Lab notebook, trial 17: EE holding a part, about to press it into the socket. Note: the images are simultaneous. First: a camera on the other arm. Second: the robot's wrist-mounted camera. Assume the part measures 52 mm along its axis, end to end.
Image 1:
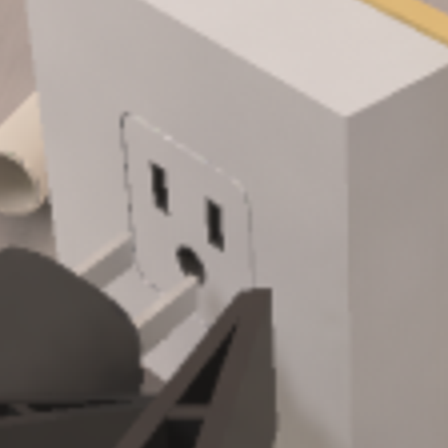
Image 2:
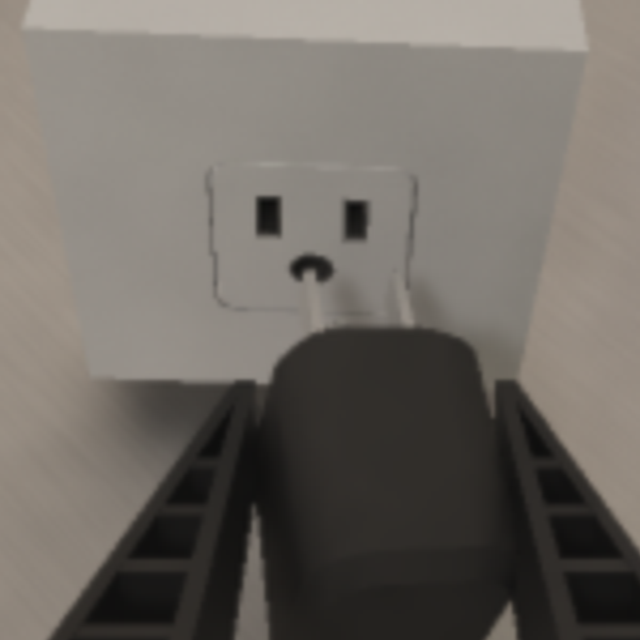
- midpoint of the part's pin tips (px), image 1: (161, 293)
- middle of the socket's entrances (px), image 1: (188, 234)
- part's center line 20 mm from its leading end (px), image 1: (62, 373)
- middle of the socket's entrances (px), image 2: (311, 243)
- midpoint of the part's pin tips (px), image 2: (342, 305)
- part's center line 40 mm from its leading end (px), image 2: (384, 556)
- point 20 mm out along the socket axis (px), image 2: (306, 348)
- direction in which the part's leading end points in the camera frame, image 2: [-0.15, -0.77, 0.62]
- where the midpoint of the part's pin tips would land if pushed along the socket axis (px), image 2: (344, 259)
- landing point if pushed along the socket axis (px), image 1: (211, 266)
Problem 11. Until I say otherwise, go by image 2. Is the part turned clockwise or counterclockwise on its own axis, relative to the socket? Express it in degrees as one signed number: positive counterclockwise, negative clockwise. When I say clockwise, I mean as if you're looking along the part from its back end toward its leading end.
-9
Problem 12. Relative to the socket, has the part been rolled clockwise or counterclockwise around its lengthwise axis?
clockwise
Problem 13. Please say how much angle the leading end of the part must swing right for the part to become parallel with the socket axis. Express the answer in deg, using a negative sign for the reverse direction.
9
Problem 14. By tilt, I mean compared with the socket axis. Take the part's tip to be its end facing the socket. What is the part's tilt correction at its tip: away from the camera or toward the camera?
The tip needs 3° away from the camera.
